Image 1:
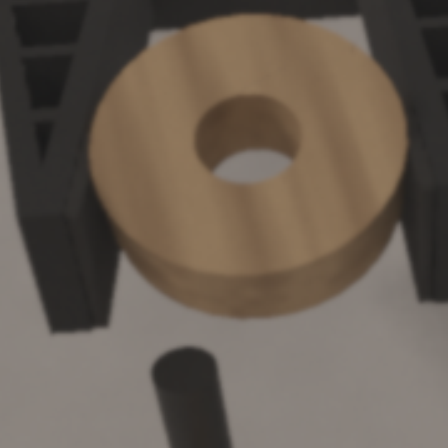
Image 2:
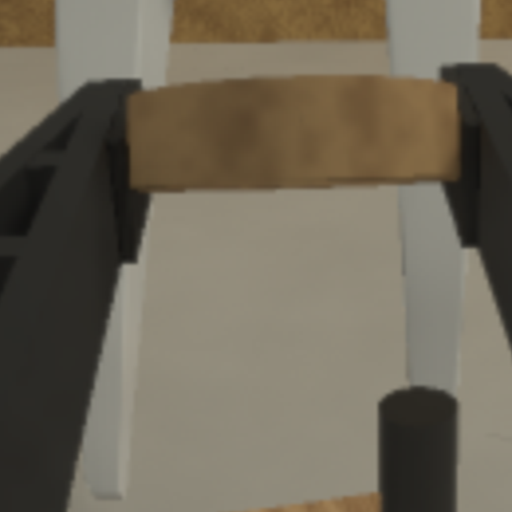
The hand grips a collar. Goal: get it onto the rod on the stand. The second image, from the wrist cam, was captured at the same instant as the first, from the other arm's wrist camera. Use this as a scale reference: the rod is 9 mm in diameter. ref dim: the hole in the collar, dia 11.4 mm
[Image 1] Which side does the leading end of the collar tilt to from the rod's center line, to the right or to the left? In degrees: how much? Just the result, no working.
right, 3°
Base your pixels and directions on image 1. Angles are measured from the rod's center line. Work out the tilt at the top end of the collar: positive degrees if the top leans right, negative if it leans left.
-3°
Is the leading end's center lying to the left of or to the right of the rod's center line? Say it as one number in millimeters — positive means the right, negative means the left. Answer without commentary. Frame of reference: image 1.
12
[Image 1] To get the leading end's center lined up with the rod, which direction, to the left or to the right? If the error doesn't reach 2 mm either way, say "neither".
left
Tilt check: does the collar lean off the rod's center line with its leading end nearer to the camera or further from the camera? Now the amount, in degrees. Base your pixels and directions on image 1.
further, 20°
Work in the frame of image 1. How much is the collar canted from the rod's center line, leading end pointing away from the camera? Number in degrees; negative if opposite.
20
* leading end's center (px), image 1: [256, 191]
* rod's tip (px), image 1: [184, 369]
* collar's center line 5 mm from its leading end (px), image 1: [252, 163]
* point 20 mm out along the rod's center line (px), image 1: [157, 246]
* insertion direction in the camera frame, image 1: [0.04, 0.66, 0.75]
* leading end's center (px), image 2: [295, 186]
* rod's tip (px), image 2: [418, 405]
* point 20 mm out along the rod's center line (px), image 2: [417, 237]
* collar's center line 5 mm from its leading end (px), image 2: [293, 137]
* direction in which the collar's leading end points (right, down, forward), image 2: [0.03, 1.00, -0.08]
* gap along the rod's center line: 26 mm
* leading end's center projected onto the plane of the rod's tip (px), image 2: [305, 413]
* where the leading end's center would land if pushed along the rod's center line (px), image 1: [277, 359]
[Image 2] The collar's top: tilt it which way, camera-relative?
Toward the camera.
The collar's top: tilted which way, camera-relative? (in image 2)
Away from the camera.
